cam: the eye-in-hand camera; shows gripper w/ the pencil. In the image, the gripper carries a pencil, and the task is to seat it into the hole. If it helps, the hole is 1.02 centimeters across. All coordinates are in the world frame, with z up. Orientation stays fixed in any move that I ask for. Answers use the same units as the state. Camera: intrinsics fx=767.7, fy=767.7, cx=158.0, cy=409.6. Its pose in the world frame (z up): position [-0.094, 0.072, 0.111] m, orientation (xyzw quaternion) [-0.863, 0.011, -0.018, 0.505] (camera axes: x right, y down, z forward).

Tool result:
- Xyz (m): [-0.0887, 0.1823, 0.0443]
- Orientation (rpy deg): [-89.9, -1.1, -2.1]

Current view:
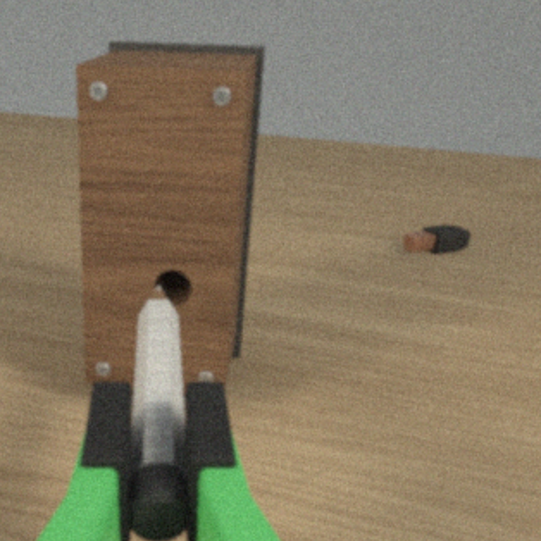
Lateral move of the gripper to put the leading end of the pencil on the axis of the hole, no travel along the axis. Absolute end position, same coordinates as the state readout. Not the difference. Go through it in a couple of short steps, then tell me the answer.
Now at [-0.0887, 0.1823, 0.0443]
Move by [0.0020, -0.0004, -0.0041]
x: -0.0887 + 0.0020 = -0.0867
y: 0.1823 - 0.0004 = 0.1819
z: 0.0443 - 0.0041 = 0.0402
=> [-0.0867, 0.1819, 0.0402]
